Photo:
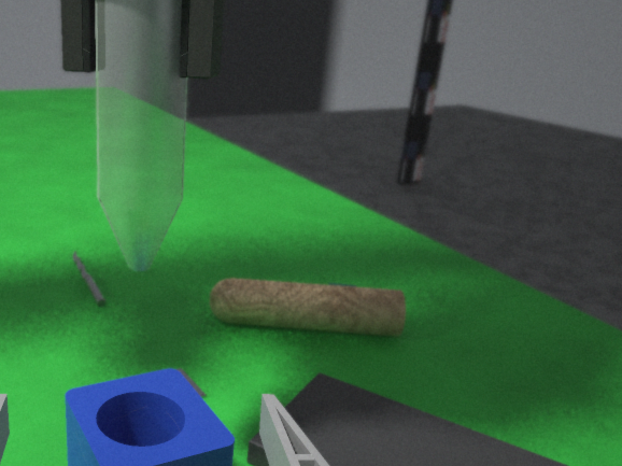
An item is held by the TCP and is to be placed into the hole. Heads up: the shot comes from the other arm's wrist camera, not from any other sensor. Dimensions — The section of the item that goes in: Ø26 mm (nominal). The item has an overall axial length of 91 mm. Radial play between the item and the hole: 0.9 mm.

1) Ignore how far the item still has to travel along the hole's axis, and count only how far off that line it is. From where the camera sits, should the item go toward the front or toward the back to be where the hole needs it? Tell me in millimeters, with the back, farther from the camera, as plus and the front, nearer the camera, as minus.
-22.4 mm
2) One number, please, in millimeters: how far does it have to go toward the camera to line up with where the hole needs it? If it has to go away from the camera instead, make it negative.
+22.4 mm
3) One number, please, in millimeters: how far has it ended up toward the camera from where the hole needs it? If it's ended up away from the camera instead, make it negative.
-22.4 mm
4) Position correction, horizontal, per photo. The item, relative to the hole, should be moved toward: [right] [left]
Right
